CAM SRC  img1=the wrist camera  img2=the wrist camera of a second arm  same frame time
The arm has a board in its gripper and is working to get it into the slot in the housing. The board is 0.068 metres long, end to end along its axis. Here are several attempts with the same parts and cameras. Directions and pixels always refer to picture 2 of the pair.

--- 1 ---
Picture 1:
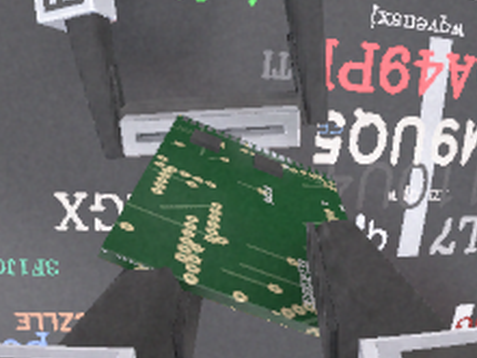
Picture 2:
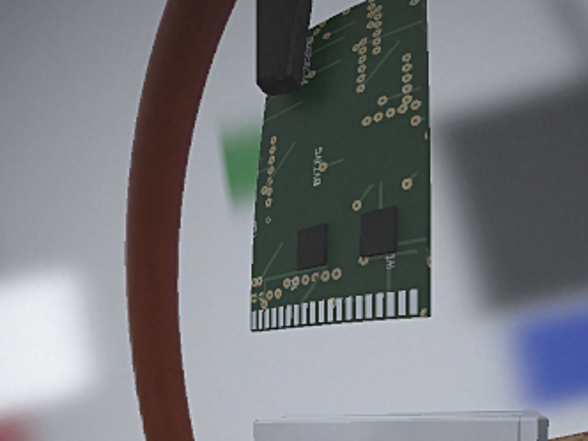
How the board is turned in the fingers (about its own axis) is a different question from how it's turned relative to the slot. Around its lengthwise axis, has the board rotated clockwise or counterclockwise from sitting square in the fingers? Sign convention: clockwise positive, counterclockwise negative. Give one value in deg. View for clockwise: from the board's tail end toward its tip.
25.9
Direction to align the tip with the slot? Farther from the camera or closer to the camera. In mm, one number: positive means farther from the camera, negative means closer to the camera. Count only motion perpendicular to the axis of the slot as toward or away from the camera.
-2.7

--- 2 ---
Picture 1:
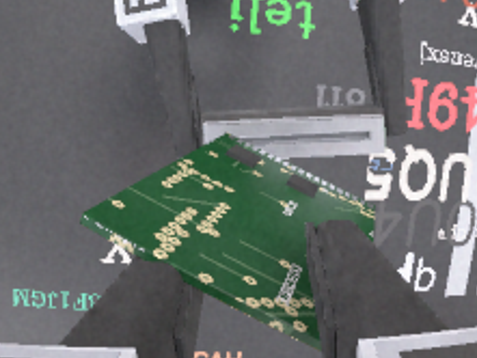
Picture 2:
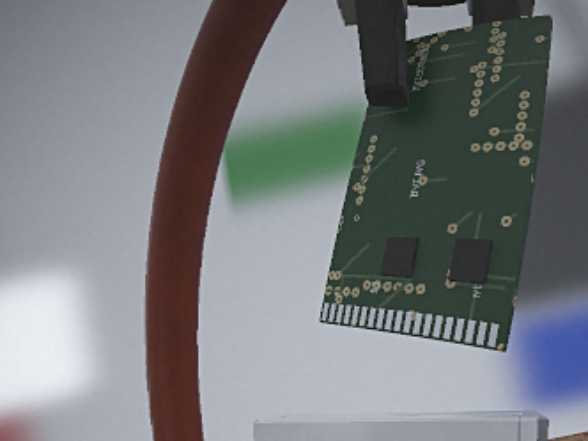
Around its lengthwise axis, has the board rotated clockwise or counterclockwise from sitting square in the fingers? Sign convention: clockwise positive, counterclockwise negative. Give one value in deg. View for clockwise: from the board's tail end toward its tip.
27.3
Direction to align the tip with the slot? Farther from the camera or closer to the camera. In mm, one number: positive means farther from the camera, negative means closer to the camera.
-5.8
